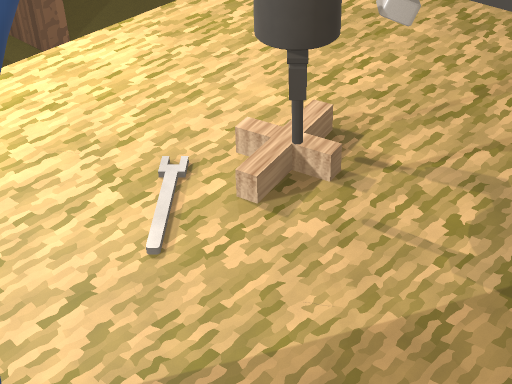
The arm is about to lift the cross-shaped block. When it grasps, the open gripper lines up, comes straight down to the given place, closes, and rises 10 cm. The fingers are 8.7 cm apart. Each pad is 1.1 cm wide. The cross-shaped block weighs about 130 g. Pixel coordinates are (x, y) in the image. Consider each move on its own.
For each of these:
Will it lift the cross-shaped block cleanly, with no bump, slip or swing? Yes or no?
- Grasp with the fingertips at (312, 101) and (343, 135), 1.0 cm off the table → No
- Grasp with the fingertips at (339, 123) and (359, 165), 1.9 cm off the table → No
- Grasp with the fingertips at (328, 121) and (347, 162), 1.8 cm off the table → No
